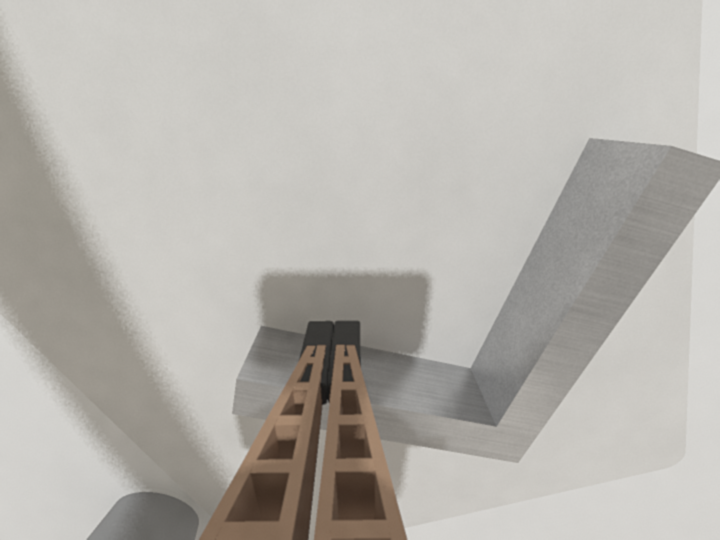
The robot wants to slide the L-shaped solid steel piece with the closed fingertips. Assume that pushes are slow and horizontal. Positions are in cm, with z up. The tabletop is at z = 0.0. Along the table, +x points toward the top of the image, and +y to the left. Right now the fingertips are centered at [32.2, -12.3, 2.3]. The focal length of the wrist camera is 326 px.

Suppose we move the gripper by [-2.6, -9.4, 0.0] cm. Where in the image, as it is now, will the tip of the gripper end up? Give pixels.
[564, 380]

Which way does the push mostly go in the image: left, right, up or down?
right

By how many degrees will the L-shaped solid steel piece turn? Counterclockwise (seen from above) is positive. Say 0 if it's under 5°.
0

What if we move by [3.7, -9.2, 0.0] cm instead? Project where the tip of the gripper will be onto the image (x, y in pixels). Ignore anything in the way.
[609, 236]
